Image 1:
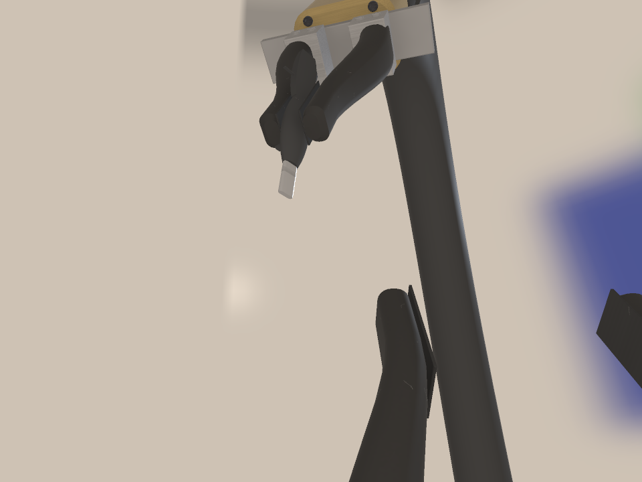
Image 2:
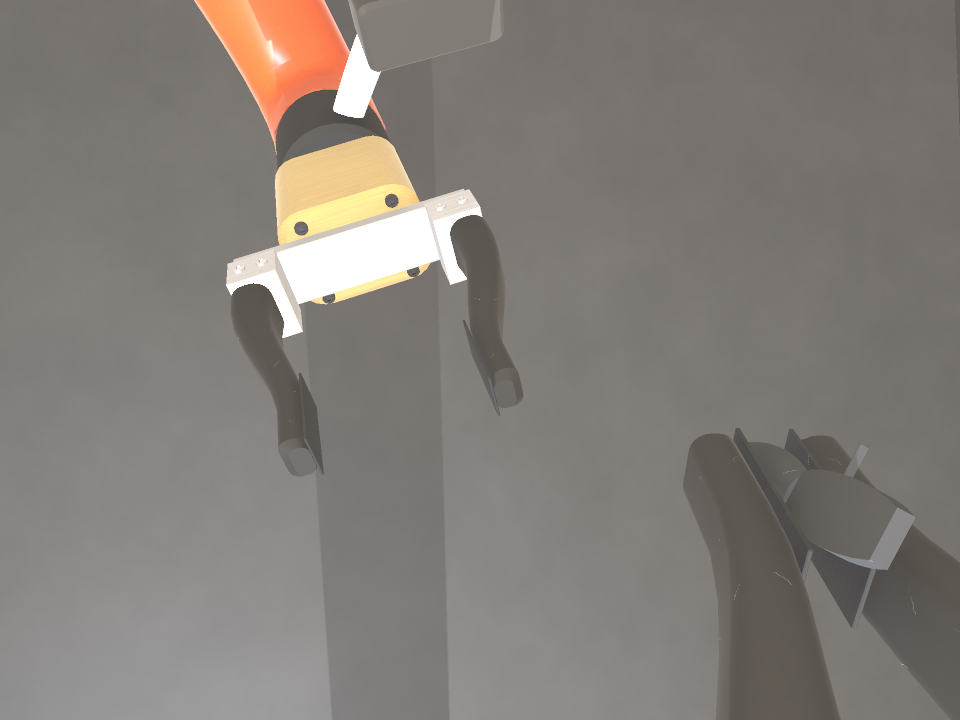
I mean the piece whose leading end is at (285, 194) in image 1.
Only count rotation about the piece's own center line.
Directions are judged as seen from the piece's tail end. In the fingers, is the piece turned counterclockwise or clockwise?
Clockwise
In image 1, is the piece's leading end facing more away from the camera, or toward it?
Toward
